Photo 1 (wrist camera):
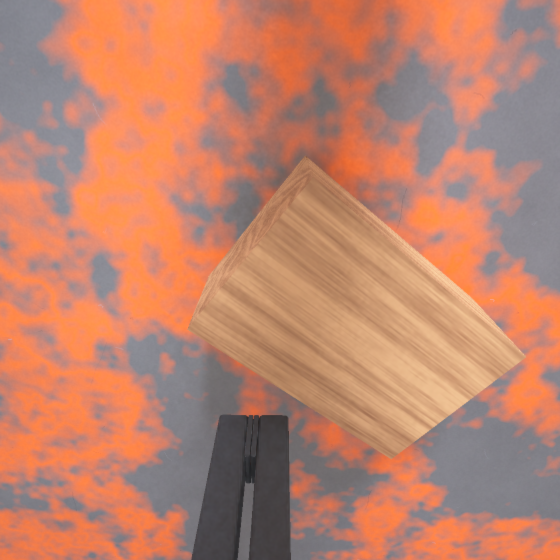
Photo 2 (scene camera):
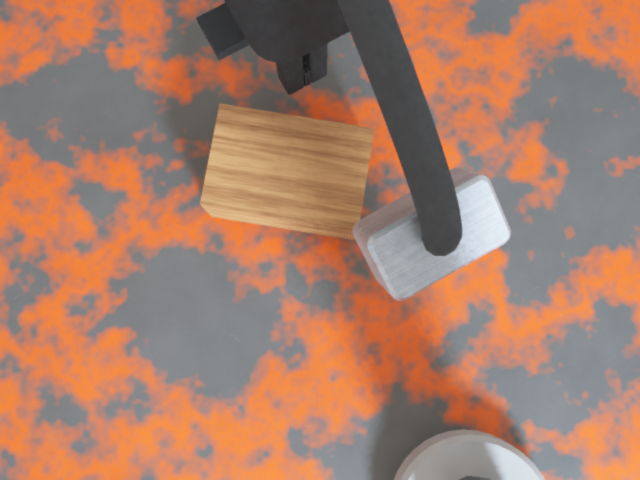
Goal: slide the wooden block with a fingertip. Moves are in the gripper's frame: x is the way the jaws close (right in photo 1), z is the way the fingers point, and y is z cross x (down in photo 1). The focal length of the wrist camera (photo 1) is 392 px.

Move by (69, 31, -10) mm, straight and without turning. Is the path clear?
Yes
